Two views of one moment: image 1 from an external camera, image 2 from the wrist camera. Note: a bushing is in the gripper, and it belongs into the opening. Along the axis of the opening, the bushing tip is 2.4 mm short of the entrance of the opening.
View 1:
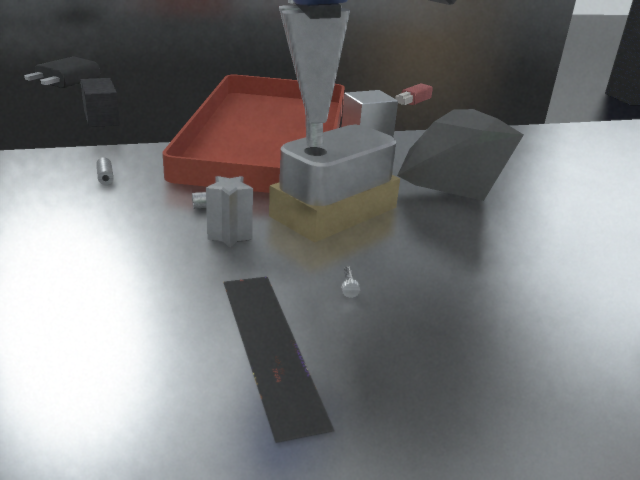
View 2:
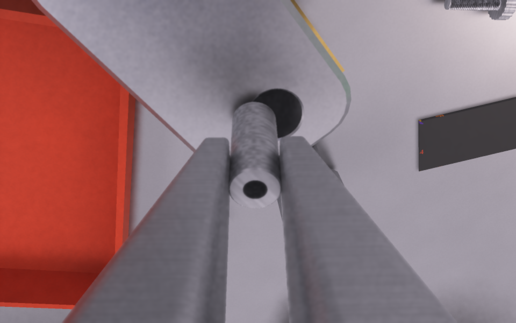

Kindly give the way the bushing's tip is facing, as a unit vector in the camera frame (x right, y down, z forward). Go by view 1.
[0.03, 0.90, 0.43]

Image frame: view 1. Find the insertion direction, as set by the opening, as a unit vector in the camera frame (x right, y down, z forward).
[-0.07, 0.86, 0.50]

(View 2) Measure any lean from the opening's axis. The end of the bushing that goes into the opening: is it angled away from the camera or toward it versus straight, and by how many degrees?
Toward the camera, 3°

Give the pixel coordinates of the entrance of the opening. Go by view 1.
(315, 151)

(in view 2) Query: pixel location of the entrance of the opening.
(275, 115)

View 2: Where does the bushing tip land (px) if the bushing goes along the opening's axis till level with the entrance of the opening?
(253, 116)

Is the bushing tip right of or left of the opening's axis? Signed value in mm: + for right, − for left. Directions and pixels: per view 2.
-5.3

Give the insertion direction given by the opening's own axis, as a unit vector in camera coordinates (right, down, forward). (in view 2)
[-0.11, -0.53, 0.84]

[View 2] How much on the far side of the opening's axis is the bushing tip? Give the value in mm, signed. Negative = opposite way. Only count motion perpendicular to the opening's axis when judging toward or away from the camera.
-1.4

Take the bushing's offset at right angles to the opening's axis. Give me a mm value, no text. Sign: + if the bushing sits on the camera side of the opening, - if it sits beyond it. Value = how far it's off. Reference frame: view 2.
1.4

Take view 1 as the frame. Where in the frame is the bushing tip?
(314, 144)

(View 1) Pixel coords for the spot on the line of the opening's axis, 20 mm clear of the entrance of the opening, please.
(317, 119)

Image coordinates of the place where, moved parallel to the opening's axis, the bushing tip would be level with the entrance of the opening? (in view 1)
(314, 148)

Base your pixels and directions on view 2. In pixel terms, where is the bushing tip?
(254, 121)

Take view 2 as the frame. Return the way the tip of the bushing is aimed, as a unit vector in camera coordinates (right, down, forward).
[-0.02, -0.61, 0.79]

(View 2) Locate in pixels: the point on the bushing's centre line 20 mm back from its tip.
(254, 174)
